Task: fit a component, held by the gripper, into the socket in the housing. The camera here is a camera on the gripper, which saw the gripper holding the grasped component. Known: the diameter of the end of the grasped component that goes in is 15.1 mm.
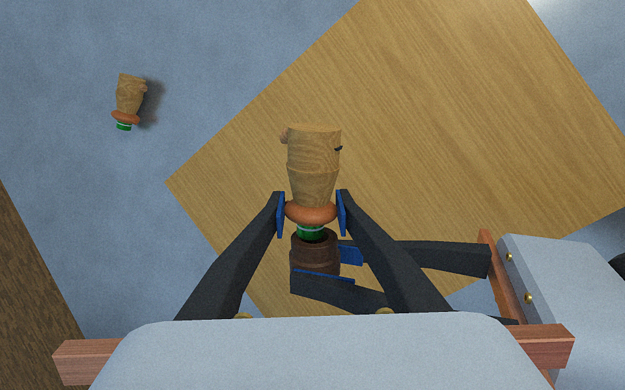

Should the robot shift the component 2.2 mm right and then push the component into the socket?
No. Tilt the component's rear end 3.9 deg left, pivoting on its leading end. Then make that move, and guide it straight in.

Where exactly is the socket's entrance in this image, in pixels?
(314, 236)

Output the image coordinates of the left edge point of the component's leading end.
(297, 233)

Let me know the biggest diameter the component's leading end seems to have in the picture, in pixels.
26 px

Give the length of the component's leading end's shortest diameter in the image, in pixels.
12 px

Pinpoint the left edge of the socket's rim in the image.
(299, 236)

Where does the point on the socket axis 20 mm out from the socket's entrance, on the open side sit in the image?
(313, 203)

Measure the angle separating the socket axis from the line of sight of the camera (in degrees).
61.4 deg

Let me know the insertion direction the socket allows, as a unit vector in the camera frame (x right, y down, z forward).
[0.03, 0.93, 0.37]

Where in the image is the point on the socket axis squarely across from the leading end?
(314, 233)

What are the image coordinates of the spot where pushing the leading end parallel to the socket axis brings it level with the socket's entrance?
(310, 236)
